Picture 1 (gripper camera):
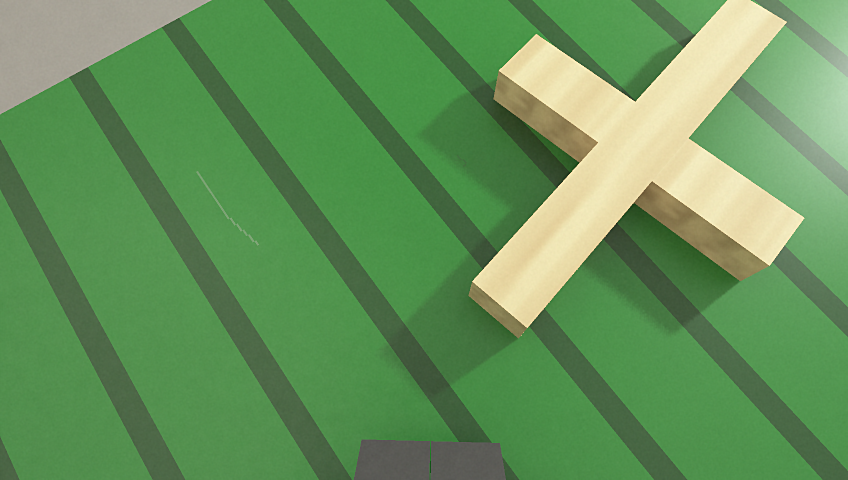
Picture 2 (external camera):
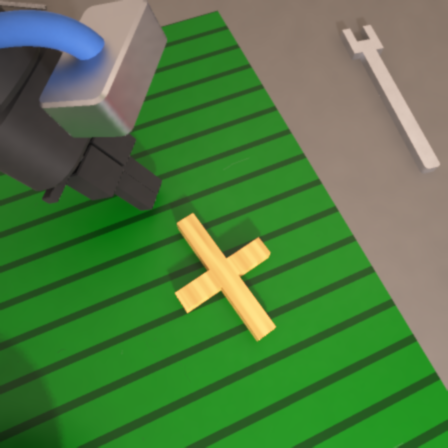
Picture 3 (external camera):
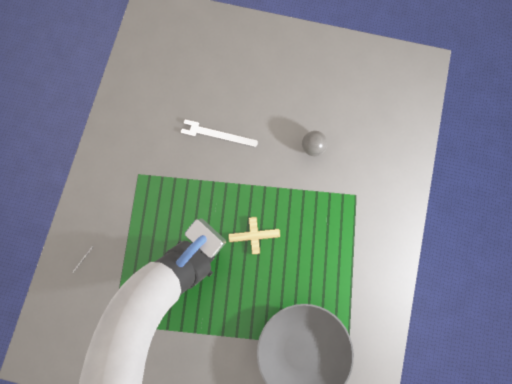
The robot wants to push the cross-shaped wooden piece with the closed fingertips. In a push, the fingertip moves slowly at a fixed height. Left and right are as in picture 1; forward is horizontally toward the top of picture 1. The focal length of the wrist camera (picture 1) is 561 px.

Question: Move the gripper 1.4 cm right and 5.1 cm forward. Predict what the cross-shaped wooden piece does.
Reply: It slides, and turns clockwise by about 10° (seen from above).
